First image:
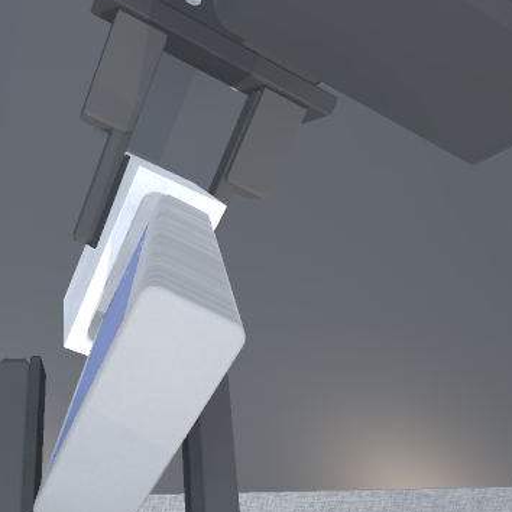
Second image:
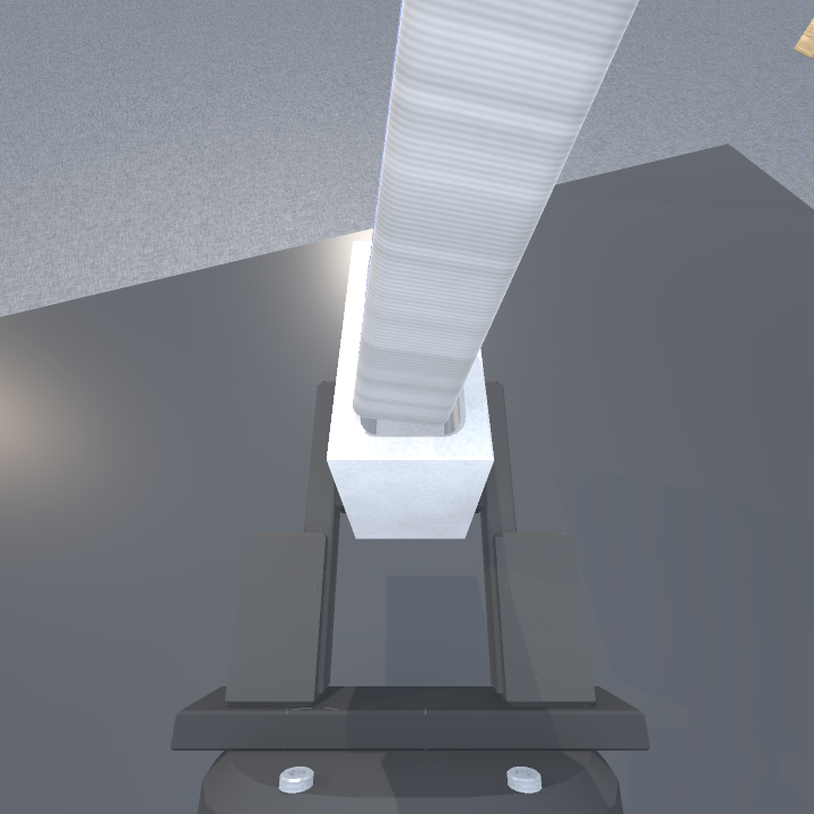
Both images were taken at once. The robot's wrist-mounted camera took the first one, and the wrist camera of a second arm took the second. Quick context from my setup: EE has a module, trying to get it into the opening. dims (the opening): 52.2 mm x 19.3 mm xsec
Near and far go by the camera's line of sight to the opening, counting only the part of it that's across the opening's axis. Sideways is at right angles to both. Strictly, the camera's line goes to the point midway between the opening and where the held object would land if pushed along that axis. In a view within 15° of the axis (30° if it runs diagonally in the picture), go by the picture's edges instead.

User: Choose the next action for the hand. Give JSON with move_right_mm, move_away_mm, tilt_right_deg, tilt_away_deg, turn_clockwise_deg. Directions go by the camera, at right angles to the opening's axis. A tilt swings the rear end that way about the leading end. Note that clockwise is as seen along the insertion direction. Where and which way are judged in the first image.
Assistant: {"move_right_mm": -3.2, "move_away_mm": 1.0, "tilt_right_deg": 9, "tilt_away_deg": 6, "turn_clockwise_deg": -1}
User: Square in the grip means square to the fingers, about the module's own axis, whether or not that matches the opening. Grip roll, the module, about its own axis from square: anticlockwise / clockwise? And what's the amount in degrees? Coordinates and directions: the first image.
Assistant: 25° clockwise
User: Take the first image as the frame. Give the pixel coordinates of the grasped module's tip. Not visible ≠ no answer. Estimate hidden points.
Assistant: (150, 278)
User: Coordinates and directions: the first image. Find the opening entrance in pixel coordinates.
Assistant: (141, 280)
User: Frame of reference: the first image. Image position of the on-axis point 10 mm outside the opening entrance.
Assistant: (145, 290)
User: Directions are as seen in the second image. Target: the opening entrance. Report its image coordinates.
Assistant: (410, 328)
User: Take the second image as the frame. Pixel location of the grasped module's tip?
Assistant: (403, 322)
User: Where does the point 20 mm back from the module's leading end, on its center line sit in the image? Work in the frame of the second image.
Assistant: (423, 235)
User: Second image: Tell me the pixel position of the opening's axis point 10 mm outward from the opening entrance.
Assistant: (410, 293)
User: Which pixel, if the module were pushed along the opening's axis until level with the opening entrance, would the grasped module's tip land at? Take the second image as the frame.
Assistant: (404, 339)
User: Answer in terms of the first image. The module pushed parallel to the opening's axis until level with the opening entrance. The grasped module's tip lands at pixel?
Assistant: (148, 273)
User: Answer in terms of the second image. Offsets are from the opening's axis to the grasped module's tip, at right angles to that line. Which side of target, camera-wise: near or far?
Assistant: Near.
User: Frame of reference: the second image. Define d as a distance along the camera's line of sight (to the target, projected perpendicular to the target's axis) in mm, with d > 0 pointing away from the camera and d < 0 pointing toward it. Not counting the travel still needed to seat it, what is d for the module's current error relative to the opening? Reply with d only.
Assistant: -3.0
